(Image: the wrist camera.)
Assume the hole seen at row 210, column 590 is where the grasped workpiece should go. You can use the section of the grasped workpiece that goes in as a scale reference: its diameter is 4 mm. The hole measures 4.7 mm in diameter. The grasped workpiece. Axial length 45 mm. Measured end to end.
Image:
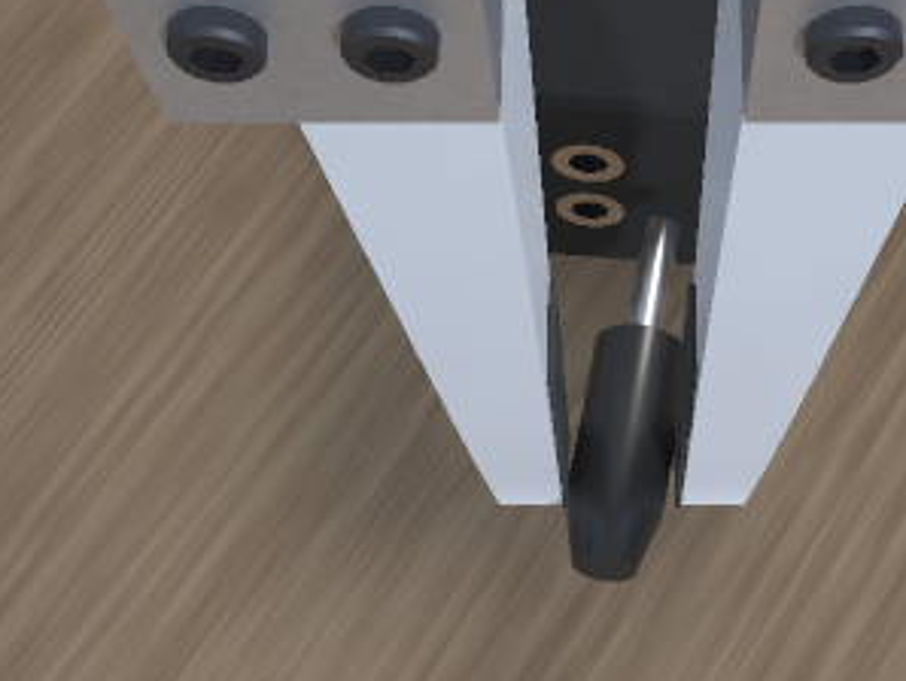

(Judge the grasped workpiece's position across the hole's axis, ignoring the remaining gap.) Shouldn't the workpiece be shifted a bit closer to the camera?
No
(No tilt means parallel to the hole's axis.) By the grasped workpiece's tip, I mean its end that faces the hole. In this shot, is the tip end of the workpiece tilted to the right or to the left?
It's tilted to the right.
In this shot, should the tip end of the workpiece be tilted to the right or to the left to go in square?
It should be tilted to the left.
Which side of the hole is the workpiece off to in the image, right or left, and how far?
Right, 9.0 mm
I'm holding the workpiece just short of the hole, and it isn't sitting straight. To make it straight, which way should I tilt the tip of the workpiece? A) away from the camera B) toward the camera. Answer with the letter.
B
